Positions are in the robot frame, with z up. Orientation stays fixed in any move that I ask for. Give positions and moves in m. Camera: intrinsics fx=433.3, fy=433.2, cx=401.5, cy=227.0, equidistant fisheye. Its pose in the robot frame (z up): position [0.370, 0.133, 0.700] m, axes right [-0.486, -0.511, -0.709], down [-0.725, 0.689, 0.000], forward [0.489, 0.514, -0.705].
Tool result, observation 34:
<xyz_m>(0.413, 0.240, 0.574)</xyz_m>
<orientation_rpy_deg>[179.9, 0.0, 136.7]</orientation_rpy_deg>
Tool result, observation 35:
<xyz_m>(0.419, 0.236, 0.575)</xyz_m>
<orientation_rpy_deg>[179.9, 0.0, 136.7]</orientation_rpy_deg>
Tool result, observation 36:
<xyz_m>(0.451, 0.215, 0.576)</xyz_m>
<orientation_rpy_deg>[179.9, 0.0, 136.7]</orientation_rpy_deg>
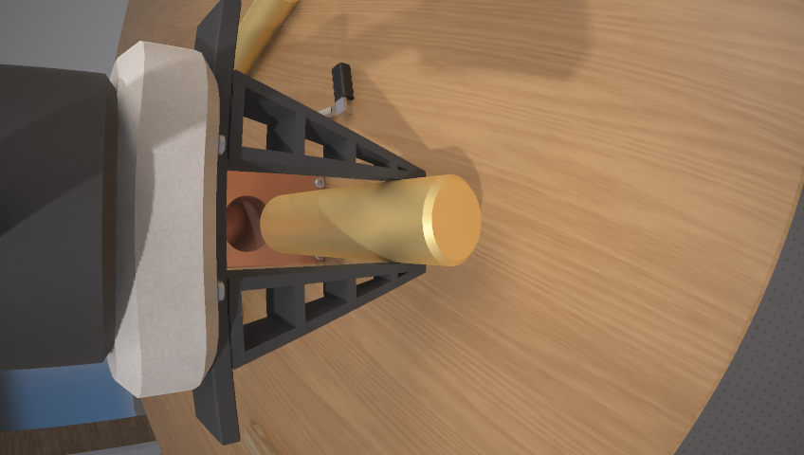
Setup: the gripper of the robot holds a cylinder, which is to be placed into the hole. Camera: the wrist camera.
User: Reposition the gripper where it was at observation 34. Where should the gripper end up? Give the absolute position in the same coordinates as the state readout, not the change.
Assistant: (0.413, 0.240, 0.574)

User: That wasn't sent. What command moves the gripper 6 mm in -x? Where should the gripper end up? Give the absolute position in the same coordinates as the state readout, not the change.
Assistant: (0.445, 0.215, 0.576)
